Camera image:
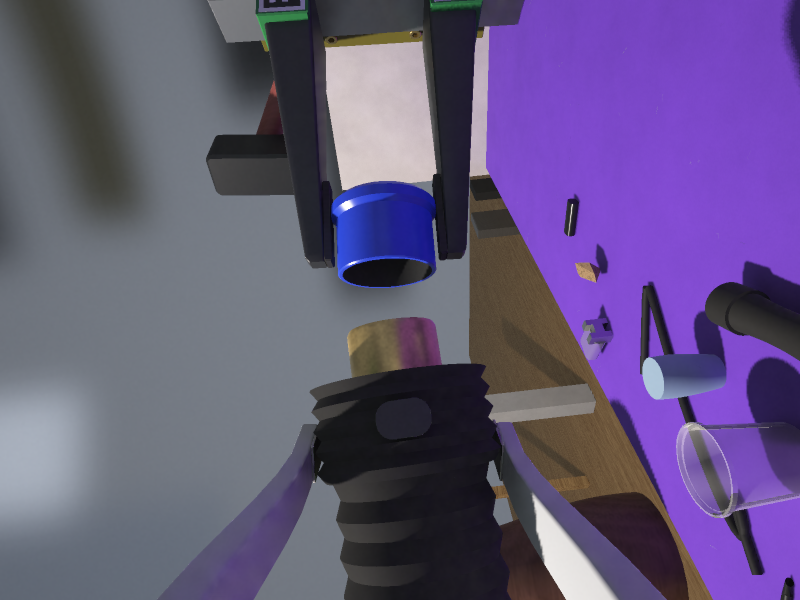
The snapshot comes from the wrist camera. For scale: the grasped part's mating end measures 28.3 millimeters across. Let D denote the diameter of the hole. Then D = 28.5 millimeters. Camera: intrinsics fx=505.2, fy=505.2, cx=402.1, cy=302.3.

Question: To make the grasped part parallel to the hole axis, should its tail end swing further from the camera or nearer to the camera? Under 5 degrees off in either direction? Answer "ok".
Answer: ok
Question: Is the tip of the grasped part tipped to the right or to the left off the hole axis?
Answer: Left
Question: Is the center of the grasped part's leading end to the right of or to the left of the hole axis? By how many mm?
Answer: 0.0 mm
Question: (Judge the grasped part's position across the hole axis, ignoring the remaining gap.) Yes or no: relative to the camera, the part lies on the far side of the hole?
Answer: Yes
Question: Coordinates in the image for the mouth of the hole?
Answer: [387, 273]
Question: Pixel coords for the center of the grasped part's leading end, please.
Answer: [390, 328]
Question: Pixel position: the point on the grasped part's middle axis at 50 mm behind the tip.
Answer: [414, 494]
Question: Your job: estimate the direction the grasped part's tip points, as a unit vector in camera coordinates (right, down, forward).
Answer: [-0.14, -0.96, 0.25]
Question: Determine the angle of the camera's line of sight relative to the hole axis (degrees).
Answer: 71.7 degrees
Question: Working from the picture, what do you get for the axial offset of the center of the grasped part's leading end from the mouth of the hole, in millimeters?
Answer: 16.8 mm
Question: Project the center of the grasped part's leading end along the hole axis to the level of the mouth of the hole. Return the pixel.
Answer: [387, 278]
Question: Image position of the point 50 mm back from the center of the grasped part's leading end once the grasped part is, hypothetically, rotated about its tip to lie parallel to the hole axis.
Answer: [401, 495]
